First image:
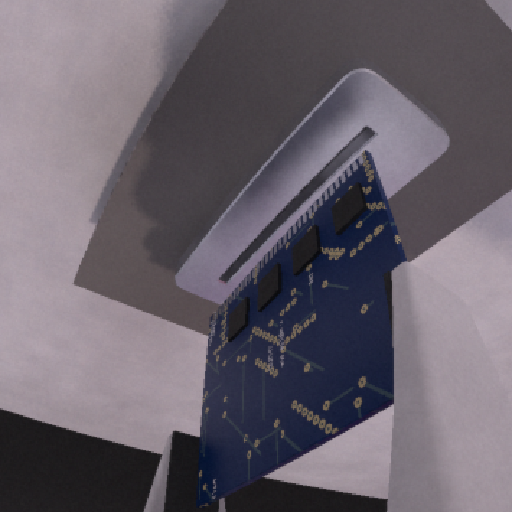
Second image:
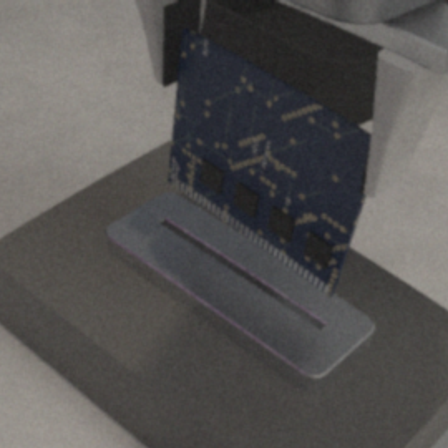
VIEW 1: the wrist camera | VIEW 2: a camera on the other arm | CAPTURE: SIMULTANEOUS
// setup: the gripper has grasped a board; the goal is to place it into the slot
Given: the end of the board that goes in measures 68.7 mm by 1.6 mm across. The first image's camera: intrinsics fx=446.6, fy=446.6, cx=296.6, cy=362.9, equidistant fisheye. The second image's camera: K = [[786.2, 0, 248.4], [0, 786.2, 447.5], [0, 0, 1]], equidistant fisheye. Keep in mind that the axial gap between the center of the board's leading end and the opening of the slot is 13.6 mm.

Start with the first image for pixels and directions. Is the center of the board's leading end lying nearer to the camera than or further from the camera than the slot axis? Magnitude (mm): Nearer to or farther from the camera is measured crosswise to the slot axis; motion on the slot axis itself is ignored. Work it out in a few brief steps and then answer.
The first image: leading end at (277, 245), slot at (284, 215)
The second image: leading end at (246, 235), slot at (238, 269)
Let g be the gap along the axis, d the offset away from the first image's camera, and s the offset to the right in the first image
s ≈ -1.7 mm
In the first image it looks 7.7 mm out along the axis: 0.64 g + 0.76 d + 0.01 s = 7.7
In the second image it looks 1.4 mm across the axis (right is positive): -1.0 d - 0.07 s = 1.4
Solving: g = 13.6 mm, d = -1.3 mm
So: Nearer, 1.3 mm
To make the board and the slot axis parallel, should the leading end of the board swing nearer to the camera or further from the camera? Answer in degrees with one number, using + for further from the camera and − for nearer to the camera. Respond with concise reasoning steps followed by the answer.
If it were straight, the board would be seen about 44° from end-on
It's seen about 40° from end-on
Its back end leans 44 - 40 = 4° nearer to the camera, so its leading end points further from the camera
So: -4
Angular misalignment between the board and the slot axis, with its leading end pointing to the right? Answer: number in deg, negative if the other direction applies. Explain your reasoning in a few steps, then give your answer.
Leading end at (277, 245)
50 mm back along its center line: (281, 421)
If it were straight, that would be at (271, 429)
The difference has a component of 10.3 px to the right
At about 5.25 px/mm, that's 10.3 / 5.25 = 2.0 mm
Its back end leans asin(2.0 / 50) = 2° that way, so its leading end points to the left
So: -2
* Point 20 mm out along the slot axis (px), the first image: (283, 267)
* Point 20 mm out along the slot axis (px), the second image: (242, 222)
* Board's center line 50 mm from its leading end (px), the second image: (272, 104)
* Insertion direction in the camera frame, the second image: [-0.08, 0.55, 0.83]
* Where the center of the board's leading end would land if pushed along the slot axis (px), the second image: (243, 266)
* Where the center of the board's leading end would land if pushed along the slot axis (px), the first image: (278, 212)
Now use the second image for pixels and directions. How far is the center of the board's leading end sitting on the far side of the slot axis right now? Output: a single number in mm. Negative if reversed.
1.6
